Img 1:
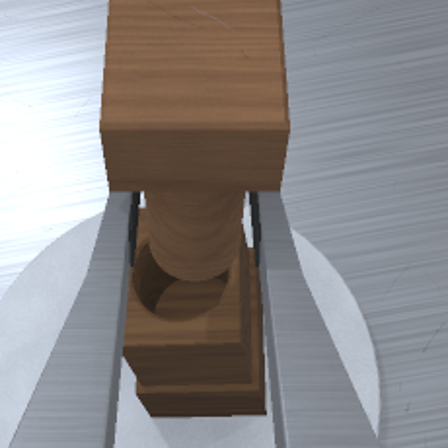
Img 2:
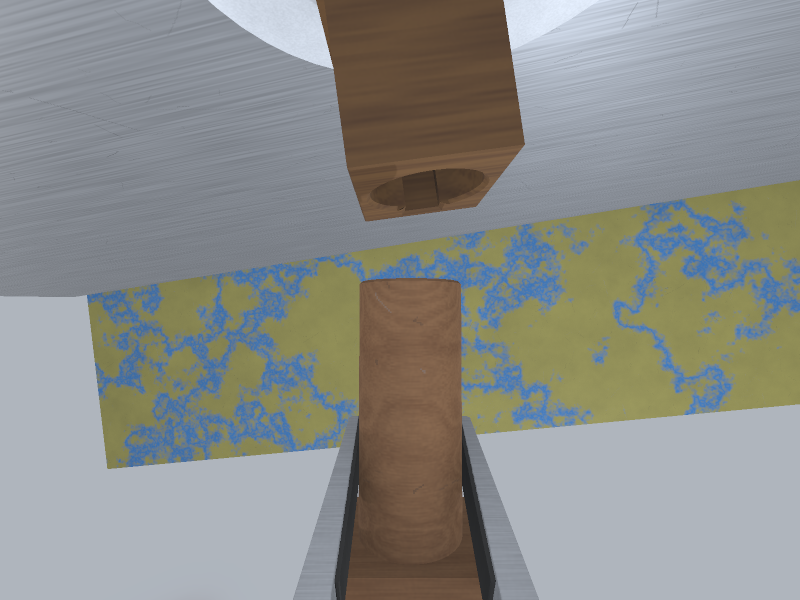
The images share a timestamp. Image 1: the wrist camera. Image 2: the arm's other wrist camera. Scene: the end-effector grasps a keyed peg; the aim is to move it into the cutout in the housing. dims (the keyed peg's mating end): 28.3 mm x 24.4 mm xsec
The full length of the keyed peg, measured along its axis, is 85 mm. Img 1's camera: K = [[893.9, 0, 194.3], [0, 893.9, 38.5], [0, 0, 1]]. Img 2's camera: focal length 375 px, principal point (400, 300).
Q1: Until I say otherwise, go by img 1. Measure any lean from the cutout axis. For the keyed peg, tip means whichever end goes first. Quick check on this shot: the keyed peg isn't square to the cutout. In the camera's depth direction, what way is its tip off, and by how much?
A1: Away from the camera, 3°
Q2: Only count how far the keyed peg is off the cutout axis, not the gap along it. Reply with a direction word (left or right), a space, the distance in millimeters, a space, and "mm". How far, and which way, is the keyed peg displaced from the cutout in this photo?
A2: right 6.8 mm
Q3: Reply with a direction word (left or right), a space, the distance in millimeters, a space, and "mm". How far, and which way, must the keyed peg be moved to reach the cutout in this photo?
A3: left 6.8 mm
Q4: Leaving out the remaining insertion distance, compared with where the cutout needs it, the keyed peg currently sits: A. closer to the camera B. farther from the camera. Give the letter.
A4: A
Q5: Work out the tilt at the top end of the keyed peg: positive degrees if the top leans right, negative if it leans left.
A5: +7°
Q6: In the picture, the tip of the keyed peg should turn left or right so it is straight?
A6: right
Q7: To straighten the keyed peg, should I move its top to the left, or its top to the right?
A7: Top to the left
